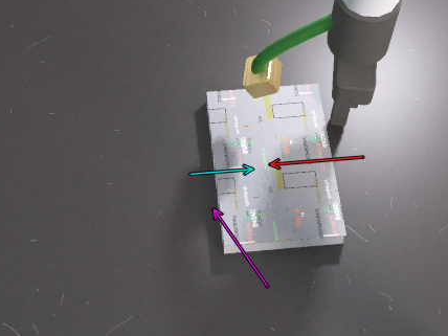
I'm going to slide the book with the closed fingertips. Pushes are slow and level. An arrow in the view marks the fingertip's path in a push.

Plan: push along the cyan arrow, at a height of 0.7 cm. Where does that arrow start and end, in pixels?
From (190, 174) to (252, 169)

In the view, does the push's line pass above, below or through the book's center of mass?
Through it

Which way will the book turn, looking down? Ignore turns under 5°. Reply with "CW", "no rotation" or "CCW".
no rotation
